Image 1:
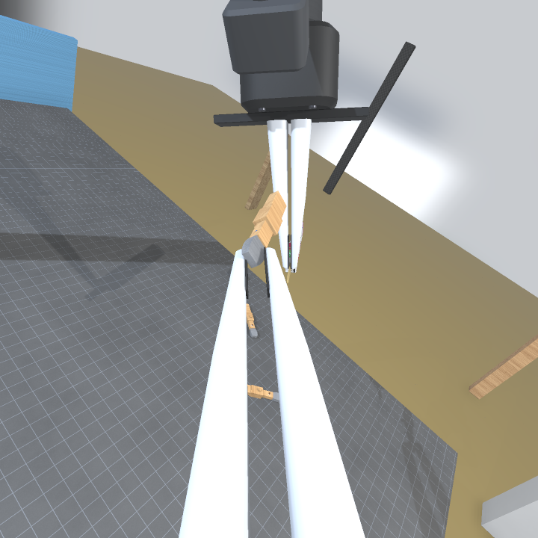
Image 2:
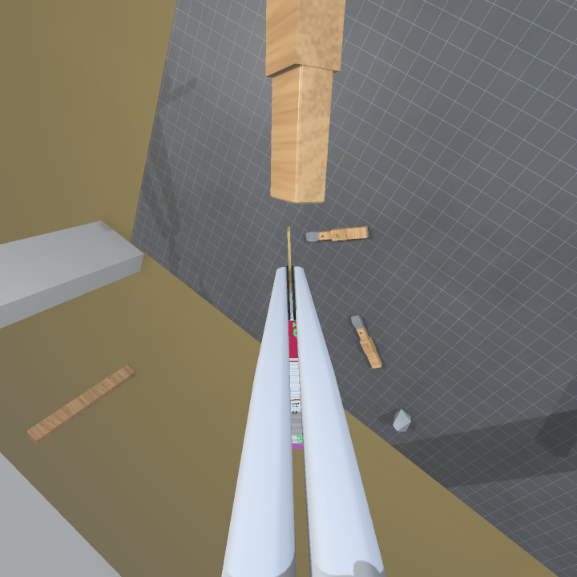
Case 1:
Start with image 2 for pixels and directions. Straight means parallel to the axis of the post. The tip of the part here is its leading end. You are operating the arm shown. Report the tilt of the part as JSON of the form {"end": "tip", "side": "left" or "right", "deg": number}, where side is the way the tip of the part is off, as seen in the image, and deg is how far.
{"end": "tip", "side": "left", "deg": 3.8}
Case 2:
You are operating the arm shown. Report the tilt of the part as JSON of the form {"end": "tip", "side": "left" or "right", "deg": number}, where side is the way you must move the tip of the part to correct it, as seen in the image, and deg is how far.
{"end": "tip", "side": "right", "deg": 3.8}
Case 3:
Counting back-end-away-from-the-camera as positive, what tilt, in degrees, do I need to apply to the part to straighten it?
-9.5 degrees
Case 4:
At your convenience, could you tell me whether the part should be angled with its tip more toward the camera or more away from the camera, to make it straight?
Away
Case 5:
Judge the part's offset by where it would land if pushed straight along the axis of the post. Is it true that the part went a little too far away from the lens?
No
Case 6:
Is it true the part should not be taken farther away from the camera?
No
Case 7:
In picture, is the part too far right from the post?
Yes
